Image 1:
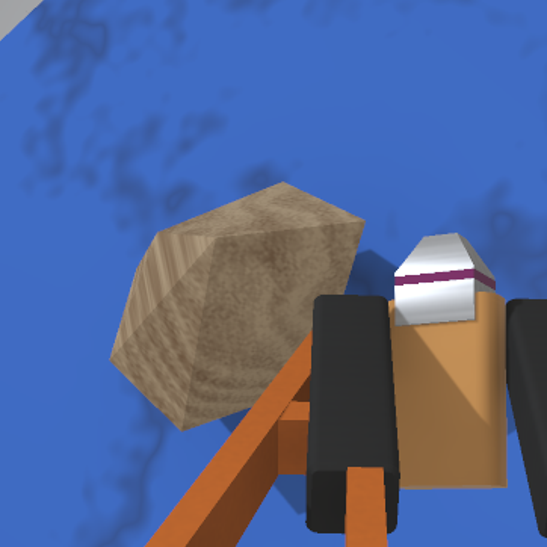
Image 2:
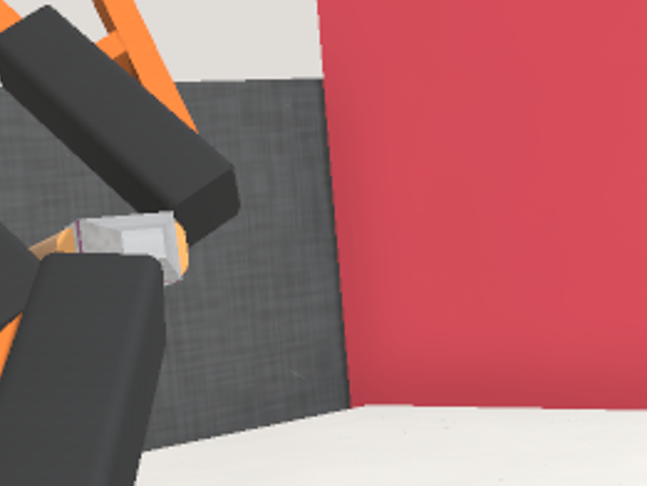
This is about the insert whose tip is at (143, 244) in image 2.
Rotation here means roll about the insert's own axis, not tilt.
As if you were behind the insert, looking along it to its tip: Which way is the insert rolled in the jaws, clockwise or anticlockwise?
Anticlockwise
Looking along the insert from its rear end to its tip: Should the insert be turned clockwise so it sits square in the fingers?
Yes
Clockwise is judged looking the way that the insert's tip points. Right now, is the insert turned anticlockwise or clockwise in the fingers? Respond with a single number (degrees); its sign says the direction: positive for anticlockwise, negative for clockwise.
28
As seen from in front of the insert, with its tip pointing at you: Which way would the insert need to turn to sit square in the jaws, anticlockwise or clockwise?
Anticlockwise
